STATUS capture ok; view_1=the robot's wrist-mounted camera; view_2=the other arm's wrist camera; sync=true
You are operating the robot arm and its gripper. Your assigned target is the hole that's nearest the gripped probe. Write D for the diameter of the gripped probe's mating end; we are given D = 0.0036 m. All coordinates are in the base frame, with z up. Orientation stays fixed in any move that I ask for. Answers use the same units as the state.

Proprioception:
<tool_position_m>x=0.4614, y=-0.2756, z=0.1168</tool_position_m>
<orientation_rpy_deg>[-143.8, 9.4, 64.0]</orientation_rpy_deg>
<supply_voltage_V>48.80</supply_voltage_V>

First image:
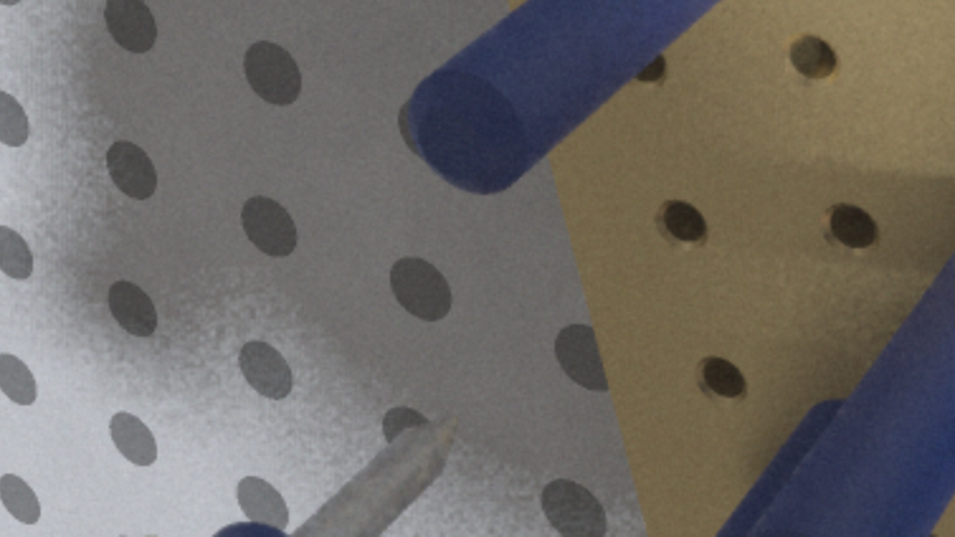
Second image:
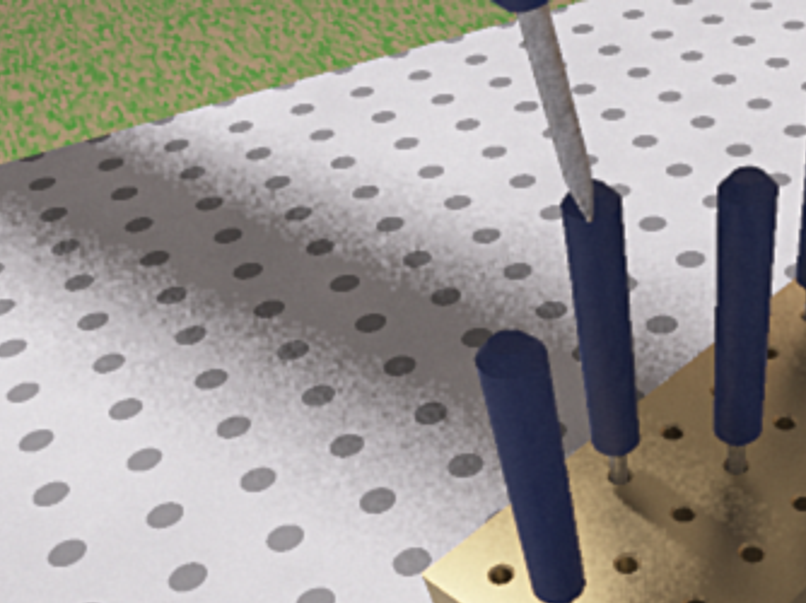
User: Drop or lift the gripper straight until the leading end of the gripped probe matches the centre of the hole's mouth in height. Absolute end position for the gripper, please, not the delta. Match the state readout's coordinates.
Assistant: x=0.4614, y=-0.2756, z=0.0538
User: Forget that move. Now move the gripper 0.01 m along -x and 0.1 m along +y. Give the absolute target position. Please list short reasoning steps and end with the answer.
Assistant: Now at x=0.4614, y=-0.2756, z=0.1168
Move by x=-0.0100, y=0.1000, z=0.0000
x: 0.4614 - 0.0100 = 0.4514
y: -0.2756 + 0.1000 = -0.1756
z: 0.1168 + 0.0000 = 0.1168
Answer: x=0.4514, y=-0.1756, z=0.1168
